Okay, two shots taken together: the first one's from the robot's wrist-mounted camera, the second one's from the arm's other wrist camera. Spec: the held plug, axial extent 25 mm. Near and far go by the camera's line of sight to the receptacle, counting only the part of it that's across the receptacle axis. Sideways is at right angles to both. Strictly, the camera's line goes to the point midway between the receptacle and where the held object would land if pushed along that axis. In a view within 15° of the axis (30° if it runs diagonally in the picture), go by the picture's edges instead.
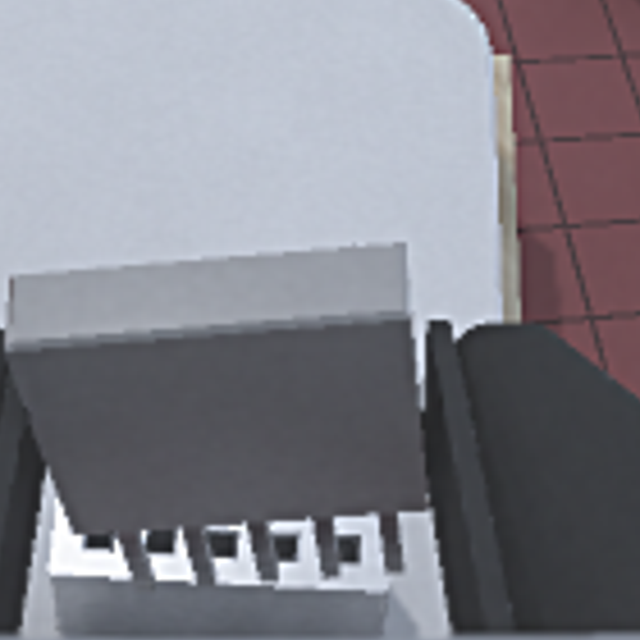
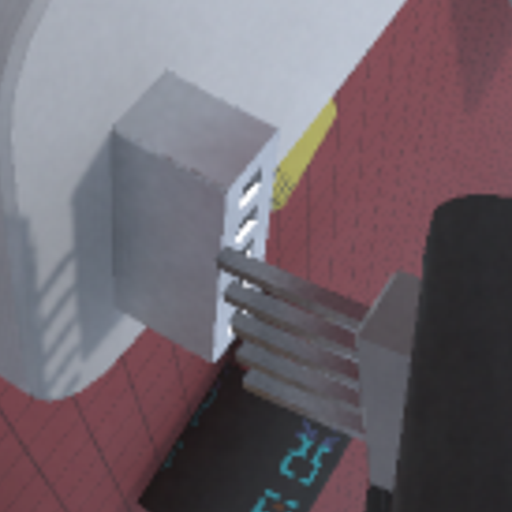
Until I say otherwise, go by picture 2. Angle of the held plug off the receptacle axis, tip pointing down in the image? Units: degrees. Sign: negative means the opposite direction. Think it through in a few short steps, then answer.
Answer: Tip at (235, 322)
10 mm back along its center line: (401, 393)
If it were straight, that would be at (399, 403)
The difference has a component of 10.4 px up in the image
At about 17.59 px/mm, that's 10.4 / 17.59 = 0.6 mm
Its rear end leans asin(0.6 / 10) = 3° that way, so its tip points down in the image
Final answer: 3
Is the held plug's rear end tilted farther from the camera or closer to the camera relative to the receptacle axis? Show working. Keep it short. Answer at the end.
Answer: If it were straight, the held plug would be seen about 78° from end-on
It's seen about 71° from end-on
Its rear end leans 78 - 71 = 7° closer to the camera, so its tip points farther from the camera
Final answer: Closer
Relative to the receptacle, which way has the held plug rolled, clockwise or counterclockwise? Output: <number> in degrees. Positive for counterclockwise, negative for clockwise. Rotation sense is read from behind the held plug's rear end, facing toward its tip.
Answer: 3
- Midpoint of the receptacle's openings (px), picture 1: (221, 543)
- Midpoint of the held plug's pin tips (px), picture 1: (269, 575)
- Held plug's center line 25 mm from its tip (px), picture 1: (204, 295)
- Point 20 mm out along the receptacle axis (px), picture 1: (219, 328)
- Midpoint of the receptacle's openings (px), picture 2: (243, 256)
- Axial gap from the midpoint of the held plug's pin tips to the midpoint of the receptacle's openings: 1.2 mm
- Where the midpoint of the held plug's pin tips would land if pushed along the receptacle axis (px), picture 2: (216, 312)
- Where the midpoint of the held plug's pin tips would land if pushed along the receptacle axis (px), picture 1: (269, 585)
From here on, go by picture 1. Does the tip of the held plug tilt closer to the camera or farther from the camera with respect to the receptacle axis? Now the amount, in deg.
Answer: 0°
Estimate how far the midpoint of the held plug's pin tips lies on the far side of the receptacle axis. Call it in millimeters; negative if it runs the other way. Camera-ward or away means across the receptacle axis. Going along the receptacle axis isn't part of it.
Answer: -2.7
